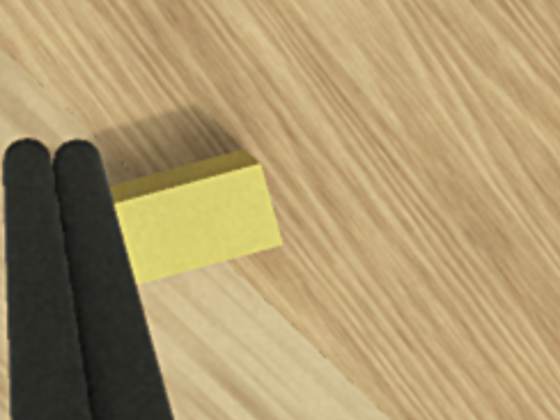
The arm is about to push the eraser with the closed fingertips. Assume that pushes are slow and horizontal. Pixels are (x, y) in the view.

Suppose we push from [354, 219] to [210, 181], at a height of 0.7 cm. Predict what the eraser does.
It slides, and turns counterclockwise by about 15° (seen from above).
